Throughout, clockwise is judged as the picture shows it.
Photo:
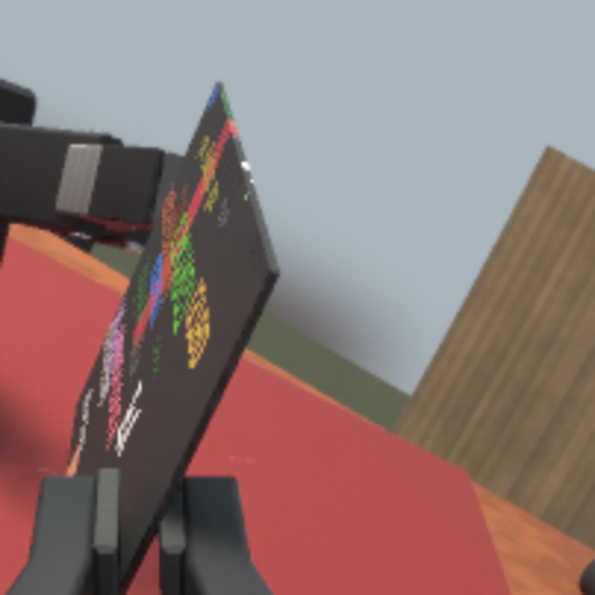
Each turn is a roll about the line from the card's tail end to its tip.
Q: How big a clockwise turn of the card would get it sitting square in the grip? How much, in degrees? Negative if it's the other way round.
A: -22

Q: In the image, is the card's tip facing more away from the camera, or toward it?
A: Away
